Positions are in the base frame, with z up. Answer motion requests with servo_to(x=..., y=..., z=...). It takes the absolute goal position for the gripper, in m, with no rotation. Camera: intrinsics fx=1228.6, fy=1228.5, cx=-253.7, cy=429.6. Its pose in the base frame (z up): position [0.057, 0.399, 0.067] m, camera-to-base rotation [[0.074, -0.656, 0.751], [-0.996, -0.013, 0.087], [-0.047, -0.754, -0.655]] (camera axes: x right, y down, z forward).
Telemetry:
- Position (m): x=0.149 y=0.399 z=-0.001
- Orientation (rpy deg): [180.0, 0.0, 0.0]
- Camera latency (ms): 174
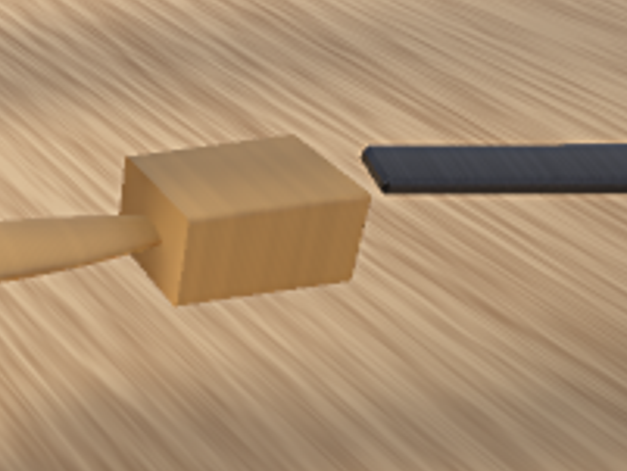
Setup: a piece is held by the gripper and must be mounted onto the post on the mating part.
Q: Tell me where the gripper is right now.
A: x=0.149 y=0.399 z=-0.001
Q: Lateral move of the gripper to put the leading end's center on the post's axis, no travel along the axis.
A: servo_to(x=0.151, y=0.399, z=0.002)
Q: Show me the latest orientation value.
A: [180.0, 0.0, 0.0]
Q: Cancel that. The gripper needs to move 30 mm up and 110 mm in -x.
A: servo_to(x=0.039, y=0.399, z=0.029)
